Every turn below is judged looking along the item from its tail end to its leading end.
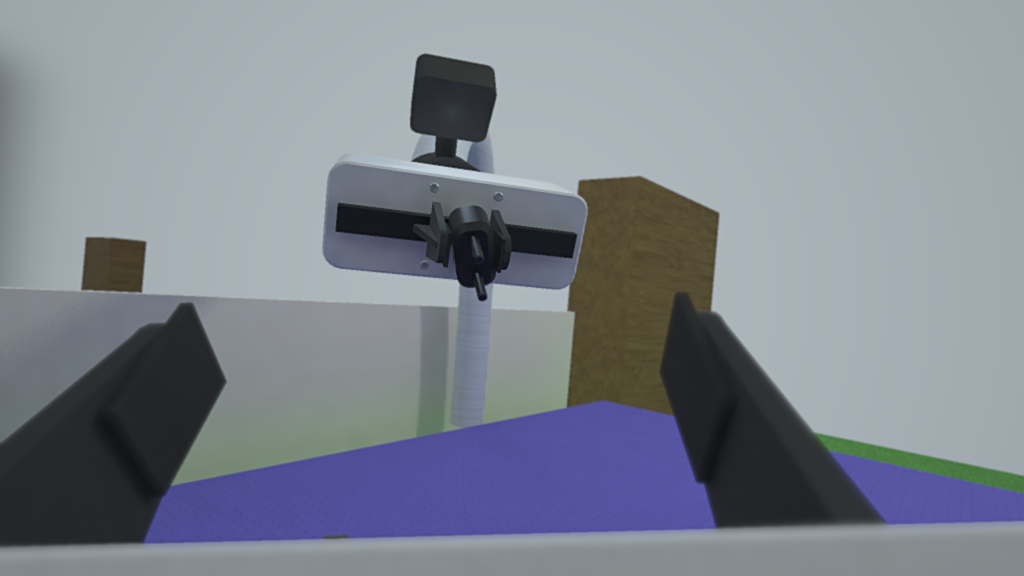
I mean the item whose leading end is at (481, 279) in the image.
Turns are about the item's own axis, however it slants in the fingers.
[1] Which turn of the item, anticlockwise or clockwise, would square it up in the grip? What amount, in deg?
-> 15.6° anticlockwise
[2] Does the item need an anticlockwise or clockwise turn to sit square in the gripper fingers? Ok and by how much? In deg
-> 15.6° anticlockwise
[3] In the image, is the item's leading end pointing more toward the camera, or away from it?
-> toward
